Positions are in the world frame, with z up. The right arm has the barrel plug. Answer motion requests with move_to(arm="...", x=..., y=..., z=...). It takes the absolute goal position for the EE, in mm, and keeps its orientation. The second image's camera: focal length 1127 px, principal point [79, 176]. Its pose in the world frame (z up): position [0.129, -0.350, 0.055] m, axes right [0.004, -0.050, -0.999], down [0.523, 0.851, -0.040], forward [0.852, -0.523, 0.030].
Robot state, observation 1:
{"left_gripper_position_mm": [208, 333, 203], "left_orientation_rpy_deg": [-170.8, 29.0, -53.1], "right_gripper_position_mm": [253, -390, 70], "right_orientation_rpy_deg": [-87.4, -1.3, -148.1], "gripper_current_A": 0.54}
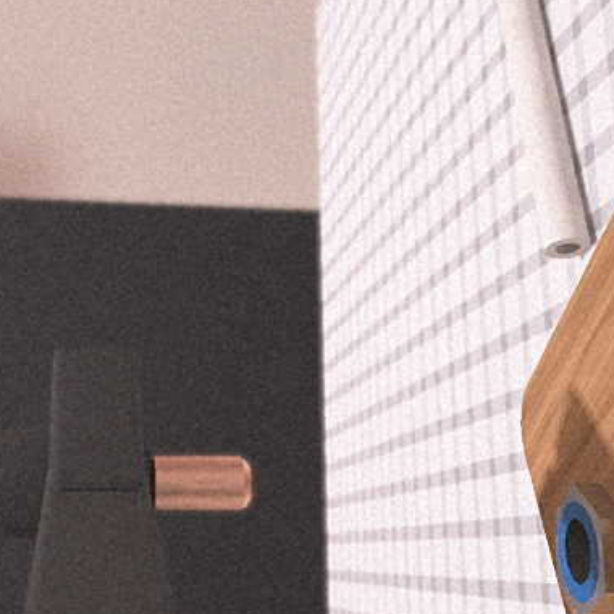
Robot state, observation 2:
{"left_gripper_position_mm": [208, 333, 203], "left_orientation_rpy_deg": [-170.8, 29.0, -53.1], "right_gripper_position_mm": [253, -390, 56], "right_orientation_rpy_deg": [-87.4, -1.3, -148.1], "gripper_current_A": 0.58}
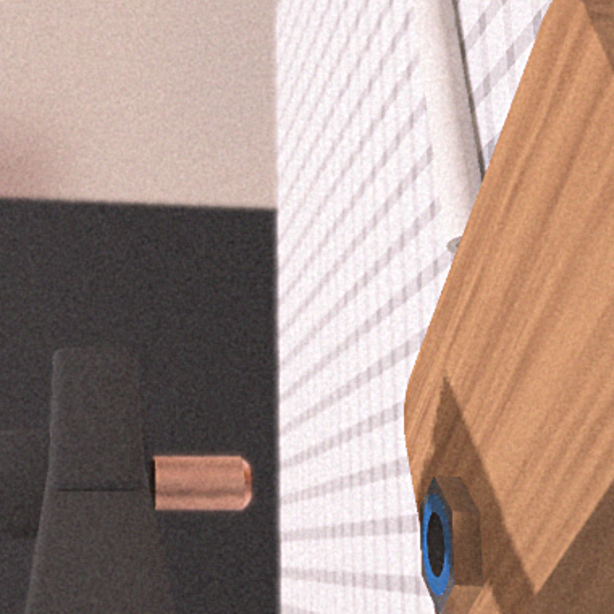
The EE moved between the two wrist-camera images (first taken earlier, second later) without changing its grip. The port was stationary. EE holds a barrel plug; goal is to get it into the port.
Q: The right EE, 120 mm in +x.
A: move_to(arm="right", x=373, y=-390, z=56)
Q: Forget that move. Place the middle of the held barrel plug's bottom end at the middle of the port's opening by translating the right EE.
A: move_to(arm="right", x=249, y=-383, z=38)
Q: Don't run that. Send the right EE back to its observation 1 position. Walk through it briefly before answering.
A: Now at [253, -390, 56]
Move by [0, 0, 14]
x: 253 + 0 = 253
y: -390 + 0 = -390
z: 56 + 14 = 70
=> move_to(arm="right", x=253, y=-390, z=70)
